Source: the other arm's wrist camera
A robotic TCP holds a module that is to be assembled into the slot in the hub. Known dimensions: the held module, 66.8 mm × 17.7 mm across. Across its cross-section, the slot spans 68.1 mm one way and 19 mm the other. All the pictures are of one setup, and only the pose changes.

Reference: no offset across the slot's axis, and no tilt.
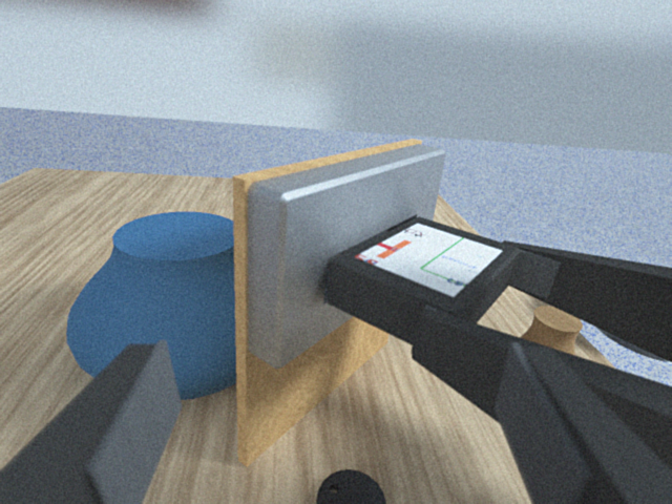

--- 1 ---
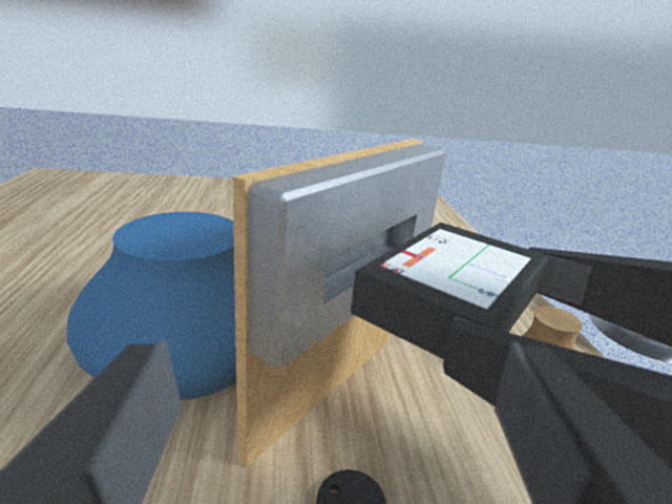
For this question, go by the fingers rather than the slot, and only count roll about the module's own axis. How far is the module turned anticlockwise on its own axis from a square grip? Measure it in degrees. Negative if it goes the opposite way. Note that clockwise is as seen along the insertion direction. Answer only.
0
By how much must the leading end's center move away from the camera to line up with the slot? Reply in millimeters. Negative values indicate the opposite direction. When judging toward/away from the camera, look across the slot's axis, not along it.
0.3
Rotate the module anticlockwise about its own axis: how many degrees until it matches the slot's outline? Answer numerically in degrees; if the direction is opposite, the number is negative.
0
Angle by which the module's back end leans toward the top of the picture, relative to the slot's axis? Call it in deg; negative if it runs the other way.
0
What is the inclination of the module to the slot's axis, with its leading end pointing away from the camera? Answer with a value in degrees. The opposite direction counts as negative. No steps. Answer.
0

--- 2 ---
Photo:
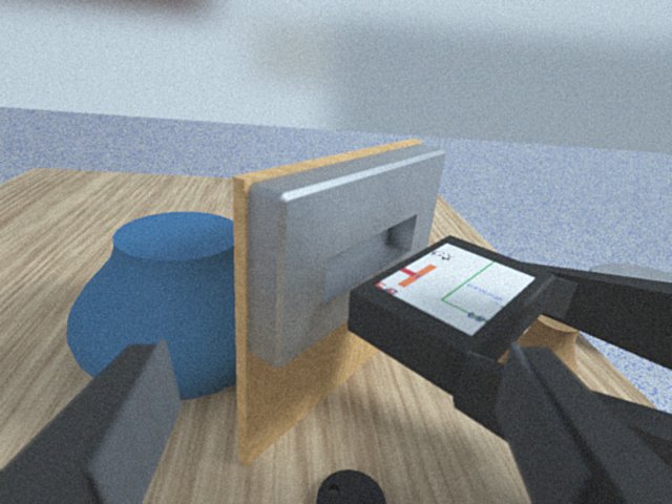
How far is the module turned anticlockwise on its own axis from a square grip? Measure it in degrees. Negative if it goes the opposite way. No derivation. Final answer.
4
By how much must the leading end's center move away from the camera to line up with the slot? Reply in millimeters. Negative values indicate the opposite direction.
-4.2
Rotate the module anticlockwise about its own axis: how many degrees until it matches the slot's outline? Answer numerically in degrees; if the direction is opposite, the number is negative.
-4
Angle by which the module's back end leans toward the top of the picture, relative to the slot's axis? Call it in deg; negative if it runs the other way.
-3
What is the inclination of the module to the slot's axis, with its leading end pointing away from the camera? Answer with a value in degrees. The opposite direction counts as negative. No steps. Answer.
6

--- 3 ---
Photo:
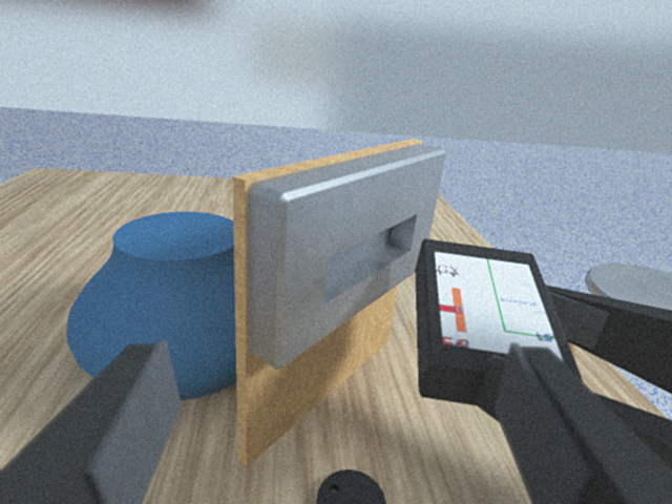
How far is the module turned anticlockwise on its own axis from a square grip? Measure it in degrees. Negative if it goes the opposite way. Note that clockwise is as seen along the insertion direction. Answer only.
12
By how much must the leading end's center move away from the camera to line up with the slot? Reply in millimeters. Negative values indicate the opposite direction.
2.0
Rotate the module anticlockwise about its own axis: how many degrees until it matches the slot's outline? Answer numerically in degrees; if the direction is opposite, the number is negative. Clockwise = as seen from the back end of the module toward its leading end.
-12
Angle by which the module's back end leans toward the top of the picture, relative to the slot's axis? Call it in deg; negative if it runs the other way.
14
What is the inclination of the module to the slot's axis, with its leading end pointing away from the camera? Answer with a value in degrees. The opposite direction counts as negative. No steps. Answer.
-28
